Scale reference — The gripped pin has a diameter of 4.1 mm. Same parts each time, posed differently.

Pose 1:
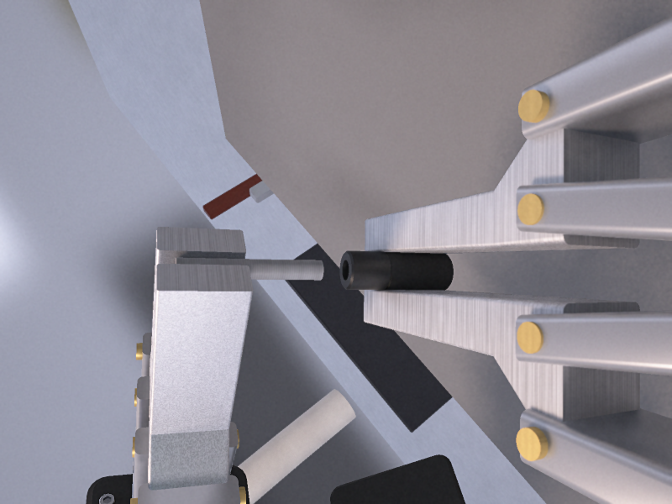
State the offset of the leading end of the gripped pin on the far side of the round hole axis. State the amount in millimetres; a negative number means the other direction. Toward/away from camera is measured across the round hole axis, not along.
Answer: 0

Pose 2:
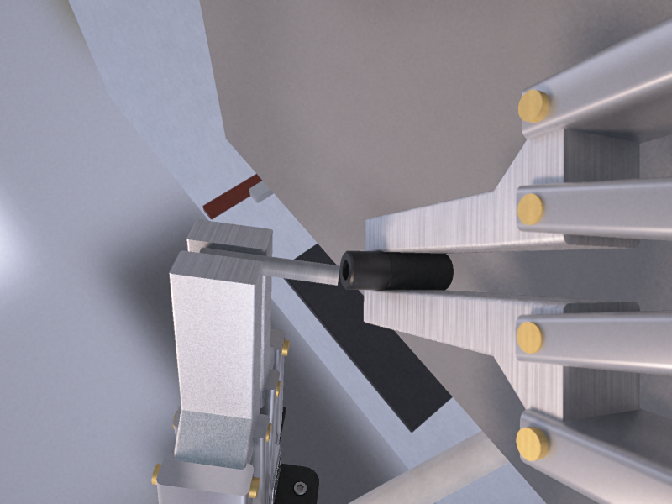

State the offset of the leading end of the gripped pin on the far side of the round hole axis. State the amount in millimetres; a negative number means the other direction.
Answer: -1

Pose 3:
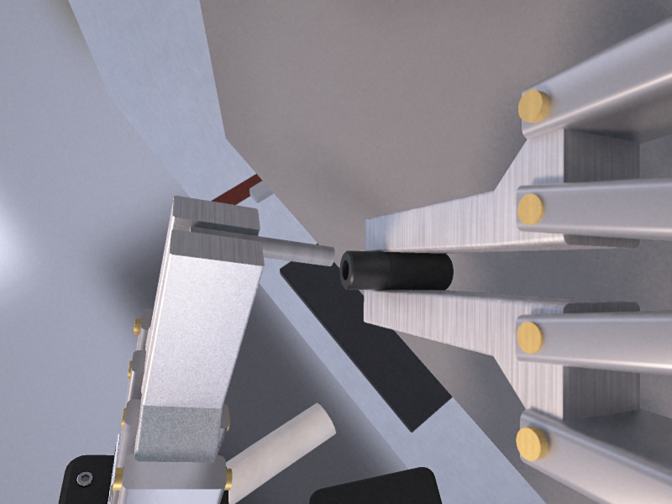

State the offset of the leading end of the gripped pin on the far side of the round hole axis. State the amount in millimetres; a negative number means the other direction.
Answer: -1

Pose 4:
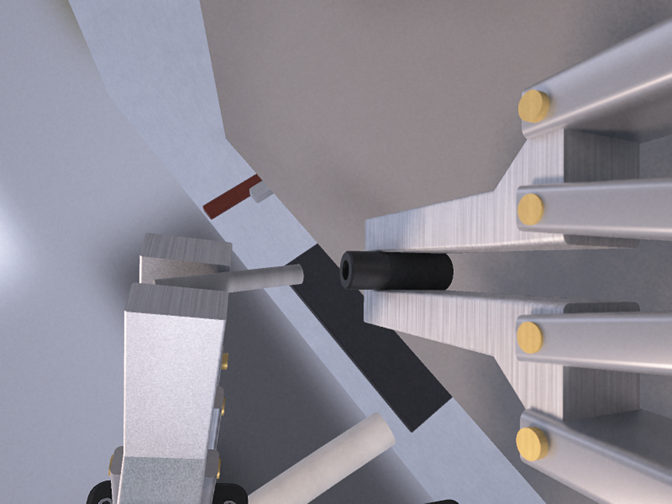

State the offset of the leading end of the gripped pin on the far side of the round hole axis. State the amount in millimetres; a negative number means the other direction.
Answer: 1

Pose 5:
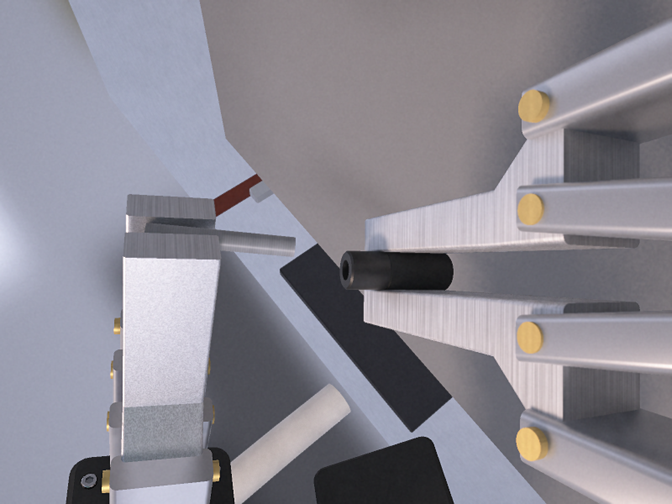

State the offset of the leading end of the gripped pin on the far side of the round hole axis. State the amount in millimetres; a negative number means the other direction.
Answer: 0

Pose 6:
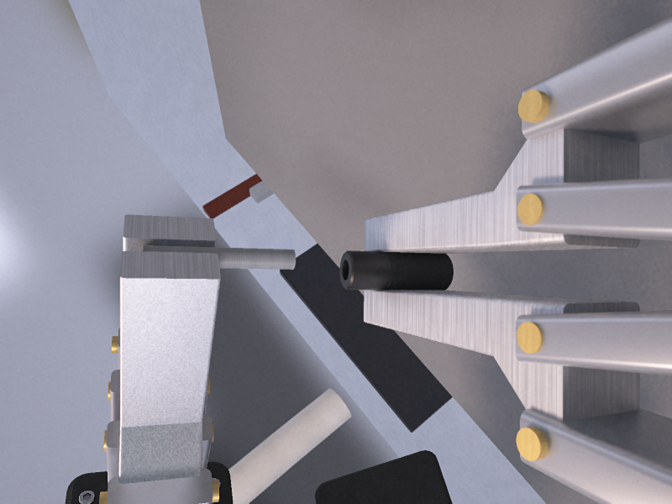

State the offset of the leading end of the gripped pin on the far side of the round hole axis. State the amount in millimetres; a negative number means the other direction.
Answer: 0

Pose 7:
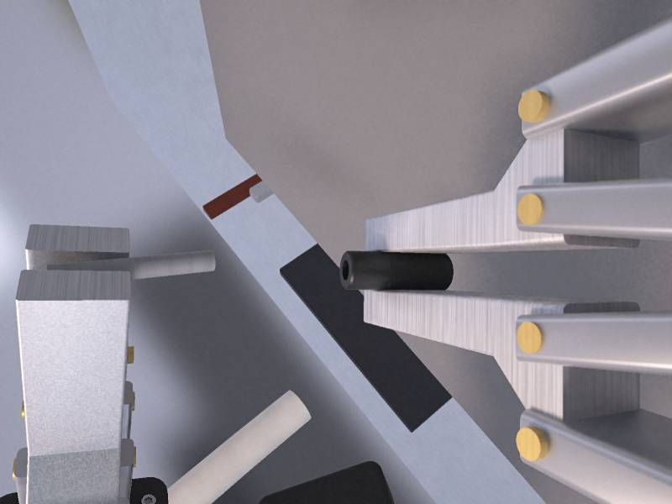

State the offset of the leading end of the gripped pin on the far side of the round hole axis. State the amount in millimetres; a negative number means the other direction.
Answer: 1

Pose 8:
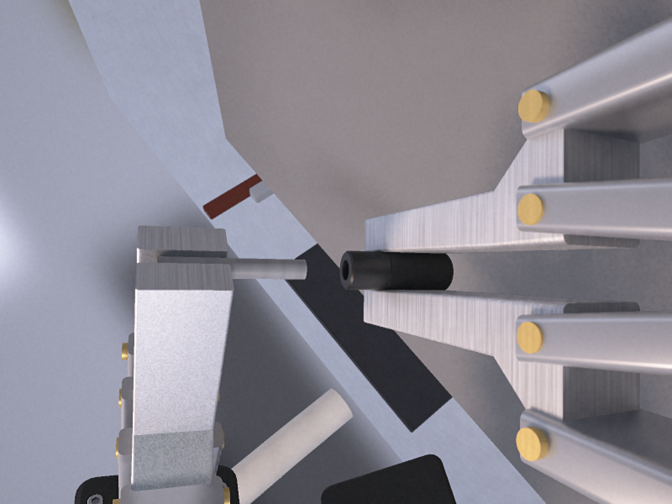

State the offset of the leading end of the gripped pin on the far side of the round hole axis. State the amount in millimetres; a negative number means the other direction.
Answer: 0
